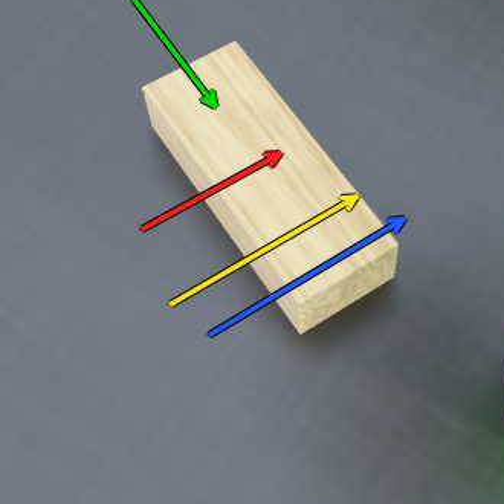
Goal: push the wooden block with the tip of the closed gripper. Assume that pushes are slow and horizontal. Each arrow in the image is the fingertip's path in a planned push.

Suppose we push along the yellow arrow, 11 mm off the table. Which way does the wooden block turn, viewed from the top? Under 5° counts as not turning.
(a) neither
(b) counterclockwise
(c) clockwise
b
